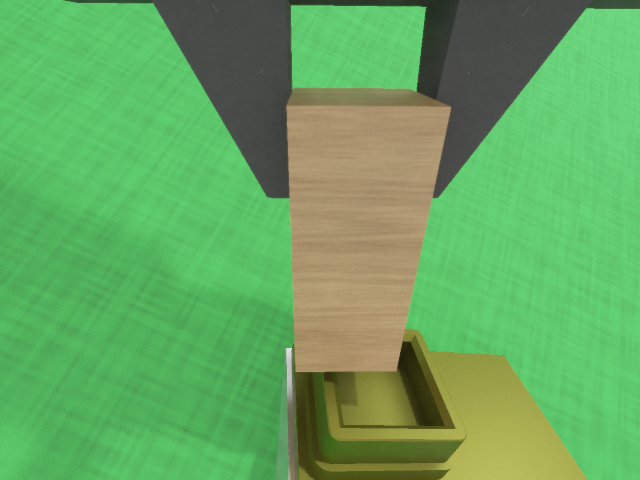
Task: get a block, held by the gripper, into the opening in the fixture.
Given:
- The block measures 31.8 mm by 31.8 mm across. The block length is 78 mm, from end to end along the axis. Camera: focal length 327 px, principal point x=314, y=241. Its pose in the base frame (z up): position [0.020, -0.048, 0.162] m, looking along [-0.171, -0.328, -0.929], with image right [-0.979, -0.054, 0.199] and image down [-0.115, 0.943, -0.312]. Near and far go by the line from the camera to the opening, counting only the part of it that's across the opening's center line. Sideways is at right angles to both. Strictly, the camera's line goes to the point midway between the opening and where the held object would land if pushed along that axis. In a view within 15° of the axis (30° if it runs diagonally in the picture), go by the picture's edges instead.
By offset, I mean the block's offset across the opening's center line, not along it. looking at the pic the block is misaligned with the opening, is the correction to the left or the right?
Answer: to the right
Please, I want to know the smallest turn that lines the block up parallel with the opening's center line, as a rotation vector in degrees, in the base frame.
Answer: [-3, -8, -6]
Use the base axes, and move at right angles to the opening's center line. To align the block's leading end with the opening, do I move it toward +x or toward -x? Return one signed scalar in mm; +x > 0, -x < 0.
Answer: -14.7
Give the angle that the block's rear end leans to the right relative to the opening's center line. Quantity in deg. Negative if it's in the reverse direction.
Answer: -10
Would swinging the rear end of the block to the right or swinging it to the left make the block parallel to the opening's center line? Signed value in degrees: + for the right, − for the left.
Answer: 10
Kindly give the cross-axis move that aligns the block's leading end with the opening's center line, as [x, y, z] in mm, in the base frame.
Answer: [-14.7, 8.8, 7.0]
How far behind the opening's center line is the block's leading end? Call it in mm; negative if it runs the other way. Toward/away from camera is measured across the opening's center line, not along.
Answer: 2.7
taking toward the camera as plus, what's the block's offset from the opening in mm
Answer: -2.7 mm
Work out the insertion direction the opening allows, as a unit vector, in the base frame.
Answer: [0.00, 0.62, -0.79]
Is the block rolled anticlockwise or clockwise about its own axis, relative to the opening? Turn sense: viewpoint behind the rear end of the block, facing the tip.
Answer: Clockwise
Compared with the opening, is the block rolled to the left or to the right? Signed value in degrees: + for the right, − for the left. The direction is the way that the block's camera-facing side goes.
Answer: -4
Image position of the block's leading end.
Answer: x=341, y=333
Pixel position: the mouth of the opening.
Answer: x=383, y=373
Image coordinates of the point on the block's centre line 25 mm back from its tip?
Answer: x=345, y=277
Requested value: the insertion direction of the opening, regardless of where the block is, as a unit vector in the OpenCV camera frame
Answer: [-0.19, 0.83, 0.53]
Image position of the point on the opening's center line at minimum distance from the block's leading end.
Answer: x=389, y=362
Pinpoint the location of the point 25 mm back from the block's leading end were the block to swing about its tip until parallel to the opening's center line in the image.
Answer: x=359, y=280
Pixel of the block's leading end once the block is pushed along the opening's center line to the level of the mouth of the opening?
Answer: x=338, y=344
